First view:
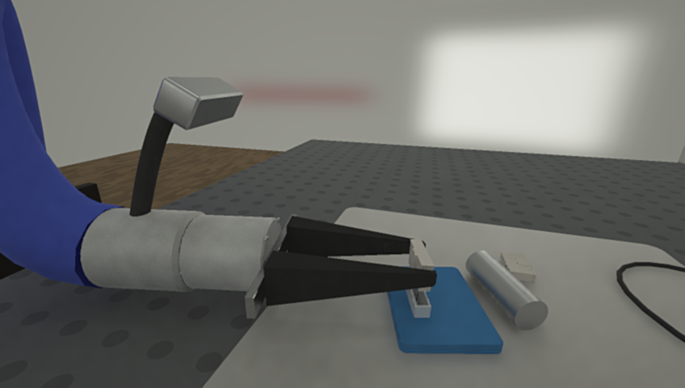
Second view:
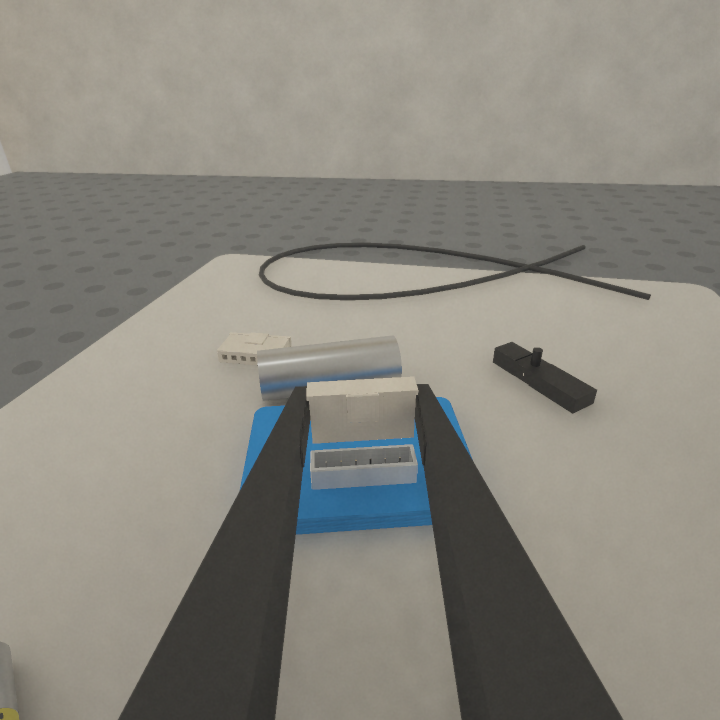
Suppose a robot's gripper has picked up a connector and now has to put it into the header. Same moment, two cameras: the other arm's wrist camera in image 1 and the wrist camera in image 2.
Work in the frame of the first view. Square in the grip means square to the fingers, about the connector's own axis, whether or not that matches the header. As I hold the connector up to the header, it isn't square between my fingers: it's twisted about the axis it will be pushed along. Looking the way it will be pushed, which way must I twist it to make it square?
Clockwise
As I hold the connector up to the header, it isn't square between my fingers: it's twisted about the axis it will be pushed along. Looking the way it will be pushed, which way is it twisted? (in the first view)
Counterclockwise
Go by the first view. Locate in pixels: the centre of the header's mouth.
[417, 289]
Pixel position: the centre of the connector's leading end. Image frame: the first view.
[418, 276]
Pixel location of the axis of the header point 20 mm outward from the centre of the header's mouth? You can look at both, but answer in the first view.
[419, 268]
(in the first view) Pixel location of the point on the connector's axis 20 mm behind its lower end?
[421, 254]
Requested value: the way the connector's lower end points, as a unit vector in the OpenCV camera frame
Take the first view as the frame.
[-0.02, 0.94, 0.34]
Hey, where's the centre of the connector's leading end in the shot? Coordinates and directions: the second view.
[362, 433]
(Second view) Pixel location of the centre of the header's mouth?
[363, 457]
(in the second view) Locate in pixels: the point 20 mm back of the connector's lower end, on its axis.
[361, 392]
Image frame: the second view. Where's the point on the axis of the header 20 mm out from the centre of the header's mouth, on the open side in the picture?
[362, 418]
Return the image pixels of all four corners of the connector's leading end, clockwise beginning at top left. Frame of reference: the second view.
[313, 429], [410, 424], [413, 438], [312, 444]
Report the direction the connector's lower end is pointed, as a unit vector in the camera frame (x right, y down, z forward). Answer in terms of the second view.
[0.02, 0.86, 0.51]
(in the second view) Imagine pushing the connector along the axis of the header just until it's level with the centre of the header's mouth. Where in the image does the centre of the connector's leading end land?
[363, 457]
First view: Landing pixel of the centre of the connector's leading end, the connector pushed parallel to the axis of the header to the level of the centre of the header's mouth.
[417, 289]
